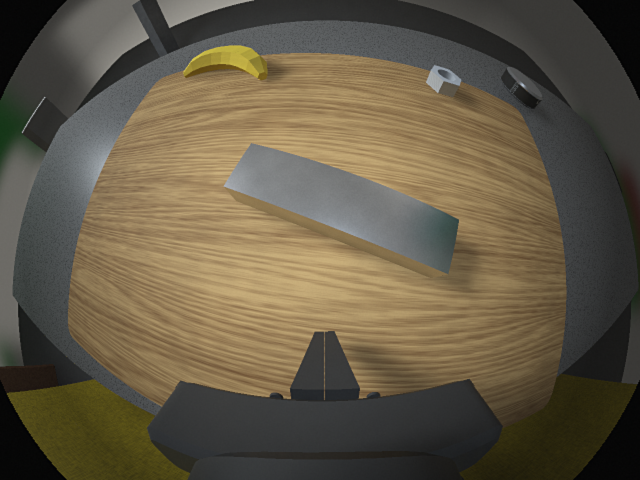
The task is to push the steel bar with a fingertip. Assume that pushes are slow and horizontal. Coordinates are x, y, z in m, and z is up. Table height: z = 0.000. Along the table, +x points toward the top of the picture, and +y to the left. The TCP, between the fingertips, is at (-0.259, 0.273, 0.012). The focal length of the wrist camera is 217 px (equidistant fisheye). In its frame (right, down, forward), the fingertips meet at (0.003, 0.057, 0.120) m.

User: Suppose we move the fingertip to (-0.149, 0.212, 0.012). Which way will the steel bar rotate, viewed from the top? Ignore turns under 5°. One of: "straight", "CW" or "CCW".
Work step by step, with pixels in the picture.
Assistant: The push goes from (324, 336) to (405, 173).
In the picture, it goes mostly up.
The center of mass is at (341, 206).
The push's line passes right of the center of mass.
Pushing up, right of the center of mass, turns it counterclockwise.
Answer: CCW

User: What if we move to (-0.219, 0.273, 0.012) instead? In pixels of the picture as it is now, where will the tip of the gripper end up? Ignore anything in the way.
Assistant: (324, 270)

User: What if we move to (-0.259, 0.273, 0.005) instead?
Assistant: (324, 334)

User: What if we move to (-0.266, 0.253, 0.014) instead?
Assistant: (359, 347)

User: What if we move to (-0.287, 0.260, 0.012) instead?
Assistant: (346, 377)
